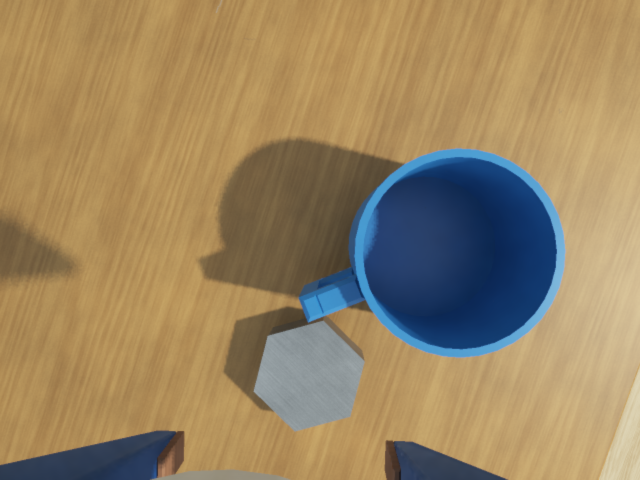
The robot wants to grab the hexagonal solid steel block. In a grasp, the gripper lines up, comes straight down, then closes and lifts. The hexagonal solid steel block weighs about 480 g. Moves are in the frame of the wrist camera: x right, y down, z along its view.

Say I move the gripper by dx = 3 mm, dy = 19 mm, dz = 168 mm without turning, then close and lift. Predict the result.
A finger hits the hexagonal solid steel block on the way in.

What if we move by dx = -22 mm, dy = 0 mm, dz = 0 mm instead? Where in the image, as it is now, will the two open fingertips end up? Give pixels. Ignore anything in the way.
(95, 445) and (294, 454)

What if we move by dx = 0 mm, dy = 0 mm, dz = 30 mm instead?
(211, 405) and (372, 412)

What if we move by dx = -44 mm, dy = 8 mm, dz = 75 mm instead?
(124, 388) and (248, 393)

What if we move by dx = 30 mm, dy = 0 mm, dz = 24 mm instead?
(309, 411) and (477, 419)

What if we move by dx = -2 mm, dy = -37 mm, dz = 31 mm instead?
(204, 284) and (364, 290)

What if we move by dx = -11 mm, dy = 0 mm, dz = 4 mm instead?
(146, 439) and (340, 448)

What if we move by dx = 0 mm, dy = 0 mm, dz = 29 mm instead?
(210, 406) and (372, 413)
